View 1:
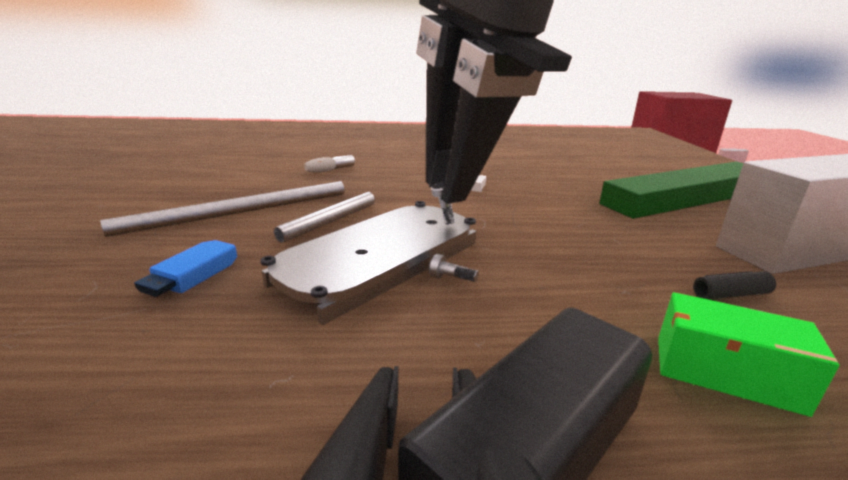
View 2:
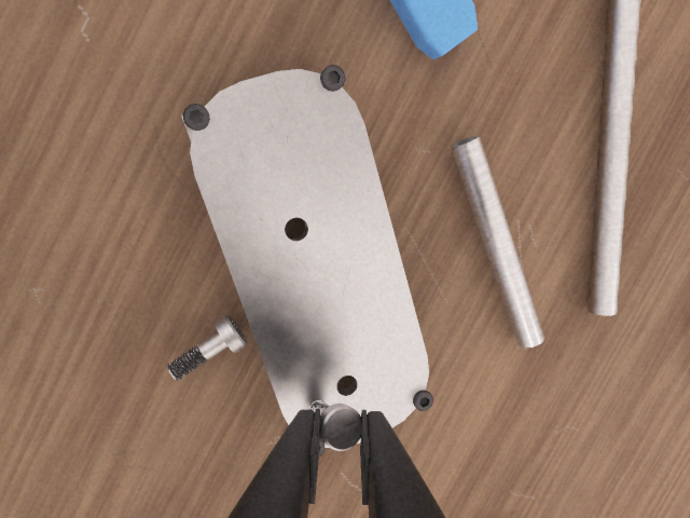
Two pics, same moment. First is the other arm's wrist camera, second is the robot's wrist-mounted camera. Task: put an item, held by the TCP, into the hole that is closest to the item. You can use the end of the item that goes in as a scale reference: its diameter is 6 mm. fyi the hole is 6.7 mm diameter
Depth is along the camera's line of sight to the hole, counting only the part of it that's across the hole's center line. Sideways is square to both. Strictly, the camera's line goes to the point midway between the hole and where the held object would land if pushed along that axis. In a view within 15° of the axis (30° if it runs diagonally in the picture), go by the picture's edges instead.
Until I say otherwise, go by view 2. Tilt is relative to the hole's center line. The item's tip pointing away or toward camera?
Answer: away
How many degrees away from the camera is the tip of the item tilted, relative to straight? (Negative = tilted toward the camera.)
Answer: 10.3°
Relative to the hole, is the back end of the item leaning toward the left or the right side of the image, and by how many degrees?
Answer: Toward the right side, 11.0 degrees
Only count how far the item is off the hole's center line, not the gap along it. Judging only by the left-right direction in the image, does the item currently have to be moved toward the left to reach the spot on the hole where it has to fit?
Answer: No
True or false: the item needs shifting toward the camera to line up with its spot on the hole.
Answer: True
